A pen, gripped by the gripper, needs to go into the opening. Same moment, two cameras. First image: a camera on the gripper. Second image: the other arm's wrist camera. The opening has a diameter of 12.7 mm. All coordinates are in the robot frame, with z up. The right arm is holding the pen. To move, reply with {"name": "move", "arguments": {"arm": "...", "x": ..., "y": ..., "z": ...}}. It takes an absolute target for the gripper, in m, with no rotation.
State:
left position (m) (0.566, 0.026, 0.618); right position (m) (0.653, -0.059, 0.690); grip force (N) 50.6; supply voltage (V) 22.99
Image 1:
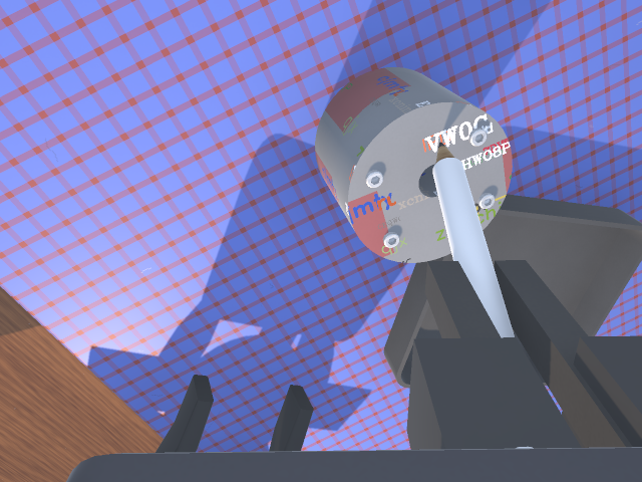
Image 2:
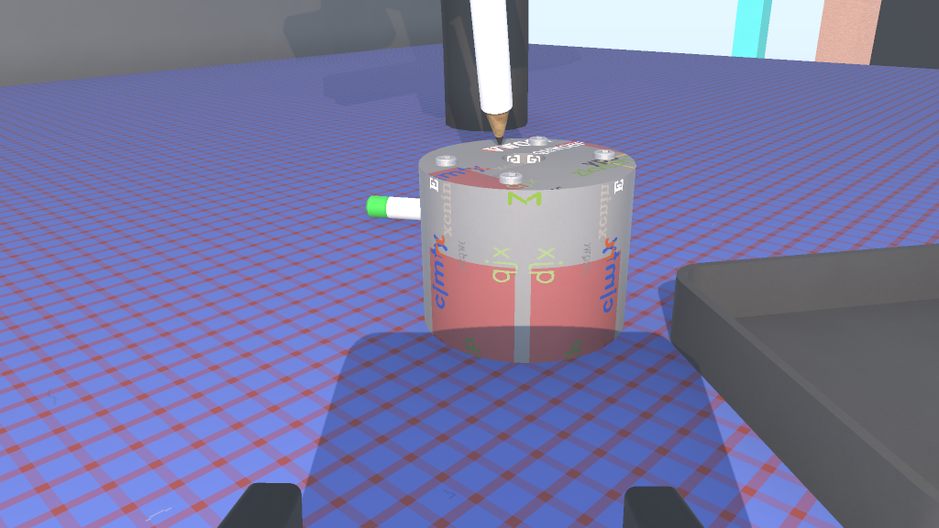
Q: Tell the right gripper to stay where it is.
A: {"name": "move", "arguments": {"arm": "right", "x": 0.653, "y": -0.059, "z": 0.690}}
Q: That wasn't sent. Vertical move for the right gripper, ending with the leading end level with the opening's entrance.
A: {"name": "move", "arguments": {"arm": "right", "x": 0.653, "y": -0.059, "z": 0.689}}
